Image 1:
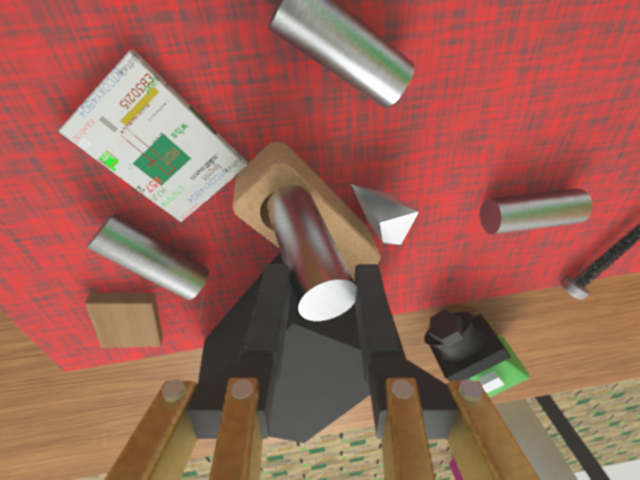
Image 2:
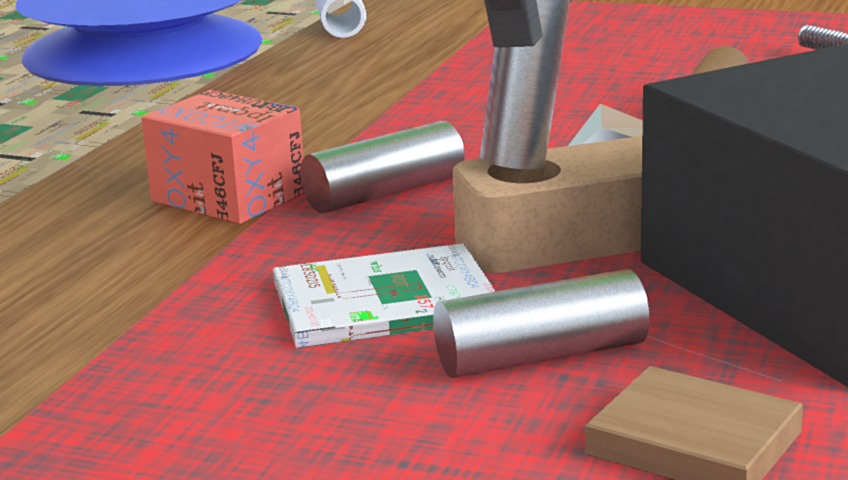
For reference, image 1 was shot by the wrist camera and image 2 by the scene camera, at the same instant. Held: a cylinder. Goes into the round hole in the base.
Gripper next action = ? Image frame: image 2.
Tilt the cylinder's rear end 9° left and 6° closer to the camera, pivoting on its leading end. Move the cylinder 0.0036 m right and 0.0040 m closer to the camera. Then slide it straight in.
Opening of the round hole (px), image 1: (285, 212)
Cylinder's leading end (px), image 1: (290, 205)
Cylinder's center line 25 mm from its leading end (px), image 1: (305, 241)
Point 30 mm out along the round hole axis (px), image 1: (290, 252)
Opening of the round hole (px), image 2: (524, 170)
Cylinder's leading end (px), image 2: (512, 160)
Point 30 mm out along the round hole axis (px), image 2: (522, 80)
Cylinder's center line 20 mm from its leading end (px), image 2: (521, 99)
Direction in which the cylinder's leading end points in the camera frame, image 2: [-0.12, 0.95, 0.30]
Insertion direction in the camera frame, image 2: [0.04, 0.92, 0.39]
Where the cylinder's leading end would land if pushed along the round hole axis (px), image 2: (512, 166)
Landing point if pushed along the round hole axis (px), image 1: (290, 202)
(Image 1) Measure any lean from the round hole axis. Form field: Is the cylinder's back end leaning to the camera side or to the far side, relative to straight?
The back end leans 7° to the far side.
